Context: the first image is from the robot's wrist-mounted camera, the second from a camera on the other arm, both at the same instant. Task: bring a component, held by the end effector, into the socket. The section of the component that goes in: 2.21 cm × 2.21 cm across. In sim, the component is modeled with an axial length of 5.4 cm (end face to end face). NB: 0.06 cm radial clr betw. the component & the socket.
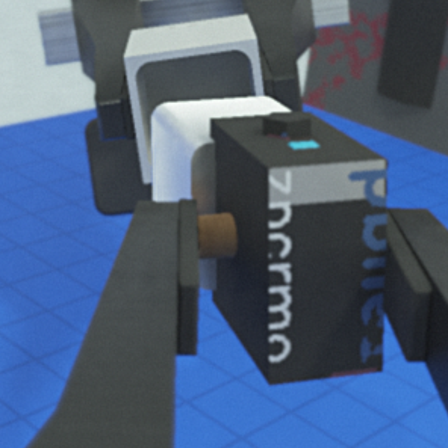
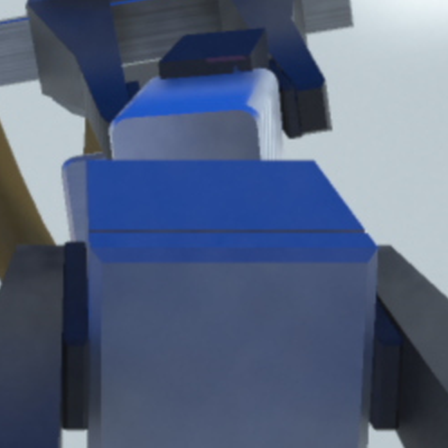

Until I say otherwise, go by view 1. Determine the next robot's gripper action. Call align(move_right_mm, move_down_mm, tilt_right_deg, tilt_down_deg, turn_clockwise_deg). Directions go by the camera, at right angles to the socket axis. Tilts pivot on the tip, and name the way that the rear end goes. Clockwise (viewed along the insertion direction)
align(-2.1, -0.5, -13, 1, -7)
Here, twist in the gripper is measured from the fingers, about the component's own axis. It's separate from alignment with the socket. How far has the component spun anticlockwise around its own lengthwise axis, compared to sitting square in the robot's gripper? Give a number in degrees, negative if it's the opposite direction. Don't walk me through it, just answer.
3
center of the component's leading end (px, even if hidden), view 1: [214, 162]
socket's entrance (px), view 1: [199, 112]
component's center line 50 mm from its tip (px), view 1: [316, 262]
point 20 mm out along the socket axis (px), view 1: [201, 138]
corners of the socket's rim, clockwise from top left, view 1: [133, 63], [249, 47], [264, 159], [150, 175]
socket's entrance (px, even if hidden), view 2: [197, 268]
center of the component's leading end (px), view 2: [189, 185]
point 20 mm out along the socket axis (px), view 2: [183, 218]
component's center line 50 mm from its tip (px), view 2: [229, 110]
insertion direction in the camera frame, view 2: [0.00, 0.21, -0.98]
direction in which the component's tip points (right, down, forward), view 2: [-0.23, 0.21, -0.95]
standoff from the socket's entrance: 33.9 mm
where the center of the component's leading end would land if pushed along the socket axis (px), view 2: [214, 261]
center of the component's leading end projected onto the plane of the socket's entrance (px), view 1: [209, 114]
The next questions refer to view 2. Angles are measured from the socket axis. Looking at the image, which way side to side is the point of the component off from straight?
Left
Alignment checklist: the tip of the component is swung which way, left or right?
left
